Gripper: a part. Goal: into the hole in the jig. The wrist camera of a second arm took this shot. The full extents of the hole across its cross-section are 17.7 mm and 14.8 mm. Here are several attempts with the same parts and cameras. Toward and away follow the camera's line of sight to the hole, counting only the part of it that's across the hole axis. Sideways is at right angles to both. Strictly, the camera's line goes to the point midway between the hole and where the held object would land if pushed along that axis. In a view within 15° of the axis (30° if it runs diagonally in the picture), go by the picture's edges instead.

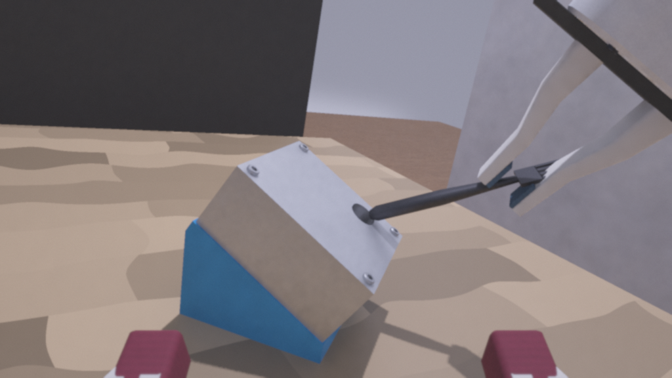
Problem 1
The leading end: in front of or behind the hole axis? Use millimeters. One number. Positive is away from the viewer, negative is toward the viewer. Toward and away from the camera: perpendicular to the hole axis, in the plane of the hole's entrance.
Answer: 2.8
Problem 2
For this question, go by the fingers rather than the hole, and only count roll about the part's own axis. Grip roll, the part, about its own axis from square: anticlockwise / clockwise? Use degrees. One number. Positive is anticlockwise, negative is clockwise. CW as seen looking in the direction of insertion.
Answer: 14
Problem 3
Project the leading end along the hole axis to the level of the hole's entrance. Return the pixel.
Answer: (368, 216)
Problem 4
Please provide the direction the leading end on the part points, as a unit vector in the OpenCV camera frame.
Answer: [-0.93, 0.25, 0.26]

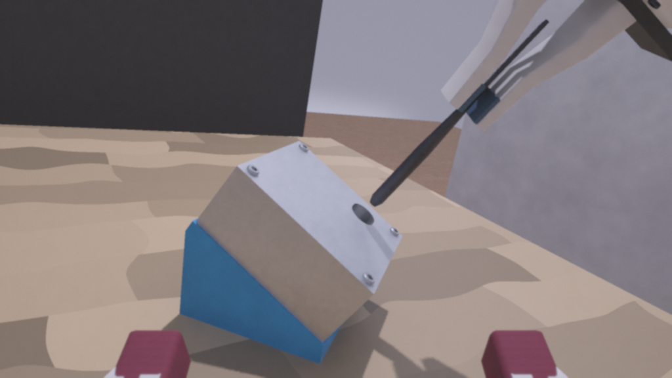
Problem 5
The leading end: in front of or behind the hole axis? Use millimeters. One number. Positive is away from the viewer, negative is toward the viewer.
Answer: -2.6
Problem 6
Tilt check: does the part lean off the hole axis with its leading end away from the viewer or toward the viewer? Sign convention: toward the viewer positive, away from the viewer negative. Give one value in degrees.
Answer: 0
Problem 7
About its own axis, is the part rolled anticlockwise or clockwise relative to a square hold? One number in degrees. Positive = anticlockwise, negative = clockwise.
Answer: -26
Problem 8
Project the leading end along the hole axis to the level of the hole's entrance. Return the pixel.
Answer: (361, 215)
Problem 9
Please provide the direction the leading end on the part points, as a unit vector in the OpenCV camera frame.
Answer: [-0.61, 0.69, 0.39]

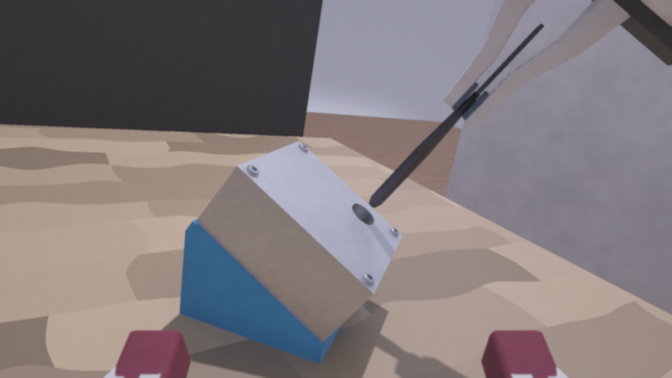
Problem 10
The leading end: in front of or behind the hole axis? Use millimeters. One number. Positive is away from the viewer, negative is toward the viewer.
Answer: 0.0
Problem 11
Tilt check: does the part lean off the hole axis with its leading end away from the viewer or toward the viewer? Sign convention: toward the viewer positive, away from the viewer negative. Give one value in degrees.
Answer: 0
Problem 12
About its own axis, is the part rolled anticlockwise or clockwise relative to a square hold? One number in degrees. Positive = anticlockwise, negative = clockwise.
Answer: 0
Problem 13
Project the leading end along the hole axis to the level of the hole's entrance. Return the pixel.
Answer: (363, 214)
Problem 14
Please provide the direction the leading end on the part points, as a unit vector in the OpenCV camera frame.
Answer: [-0.61, 0.69, 0.38]

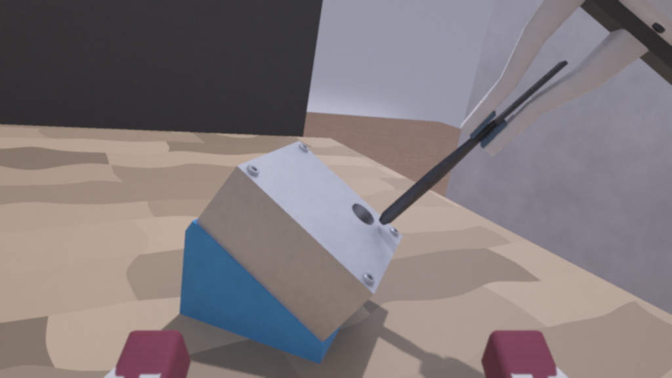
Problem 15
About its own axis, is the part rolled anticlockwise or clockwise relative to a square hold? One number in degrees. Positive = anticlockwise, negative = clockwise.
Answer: -2
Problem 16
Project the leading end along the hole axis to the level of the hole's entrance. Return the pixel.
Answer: (377, 225)
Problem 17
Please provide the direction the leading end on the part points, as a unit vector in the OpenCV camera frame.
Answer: [-0.66, 0.64, 0.38]

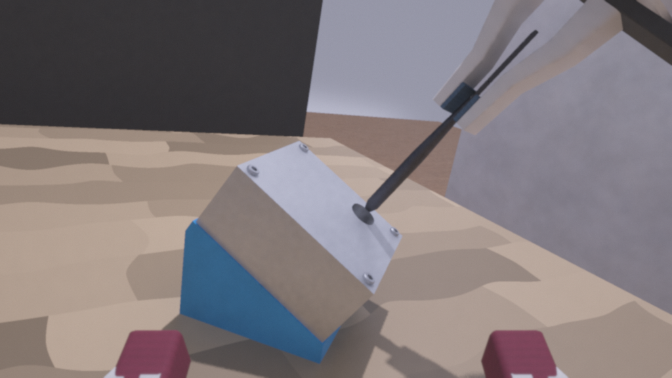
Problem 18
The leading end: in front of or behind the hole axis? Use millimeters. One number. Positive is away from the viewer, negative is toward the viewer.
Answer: 0.1
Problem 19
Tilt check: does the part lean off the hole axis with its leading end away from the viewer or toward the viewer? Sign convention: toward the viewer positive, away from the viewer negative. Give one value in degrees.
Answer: 0
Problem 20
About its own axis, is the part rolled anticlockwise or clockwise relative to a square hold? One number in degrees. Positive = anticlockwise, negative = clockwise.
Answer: 23
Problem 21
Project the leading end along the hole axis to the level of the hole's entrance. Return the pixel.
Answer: (363, 214)
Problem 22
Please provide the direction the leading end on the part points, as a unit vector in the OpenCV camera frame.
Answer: [-0.61, 0.69, 0.39]

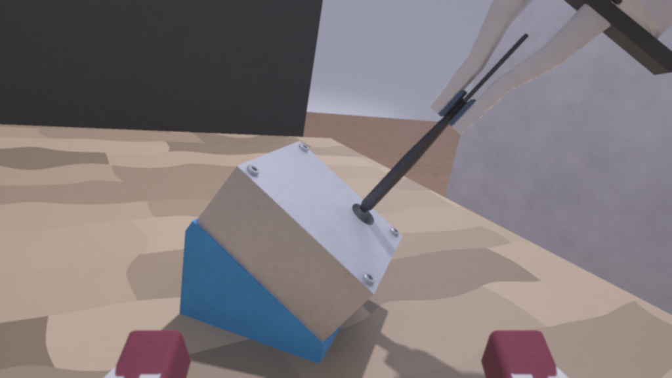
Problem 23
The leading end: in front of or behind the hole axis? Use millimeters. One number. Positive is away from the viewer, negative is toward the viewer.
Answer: 2.0
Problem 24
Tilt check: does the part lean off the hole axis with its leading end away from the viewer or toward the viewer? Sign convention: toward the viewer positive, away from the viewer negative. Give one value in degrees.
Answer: 0
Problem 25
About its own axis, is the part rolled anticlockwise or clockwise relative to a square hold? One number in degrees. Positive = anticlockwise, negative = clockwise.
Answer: 5
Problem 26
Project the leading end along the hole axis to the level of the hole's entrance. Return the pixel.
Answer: (361, 210)
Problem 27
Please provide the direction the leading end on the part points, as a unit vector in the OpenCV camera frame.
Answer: [-0.61, 0.69, 0.38]

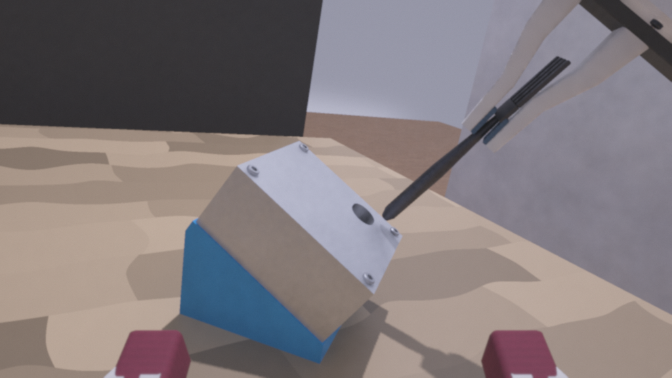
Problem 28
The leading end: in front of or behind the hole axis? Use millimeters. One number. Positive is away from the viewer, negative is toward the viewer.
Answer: 6.7
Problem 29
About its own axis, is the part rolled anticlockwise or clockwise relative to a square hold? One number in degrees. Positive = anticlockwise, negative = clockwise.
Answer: 13
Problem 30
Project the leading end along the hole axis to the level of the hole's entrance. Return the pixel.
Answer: (379, 222)
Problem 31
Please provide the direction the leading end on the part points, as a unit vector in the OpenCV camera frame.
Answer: [-0.66, 0.64, 0.38]

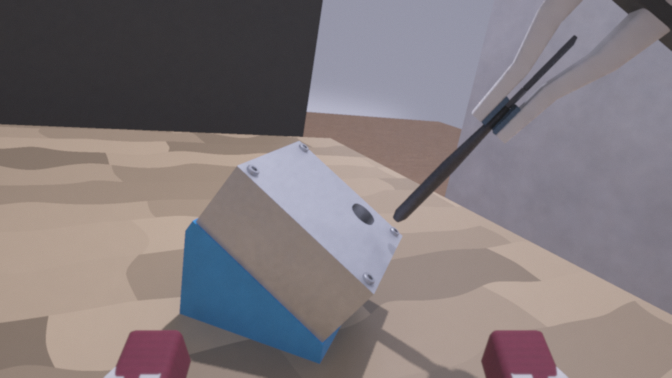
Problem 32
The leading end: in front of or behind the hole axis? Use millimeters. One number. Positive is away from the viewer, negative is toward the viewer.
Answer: -2.0
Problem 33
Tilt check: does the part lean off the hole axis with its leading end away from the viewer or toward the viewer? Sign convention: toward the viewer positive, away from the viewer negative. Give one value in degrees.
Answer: 0
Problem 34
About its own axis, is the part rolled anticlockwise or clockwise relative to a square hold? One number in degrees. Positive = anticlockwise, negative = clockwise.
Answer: -8
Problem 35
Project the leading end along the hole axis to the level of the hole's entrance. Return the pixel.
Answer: (381, 233)
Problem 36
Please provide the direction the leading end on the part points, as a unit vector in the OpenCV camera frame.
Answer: [-0.61, 0.69, 0.38]
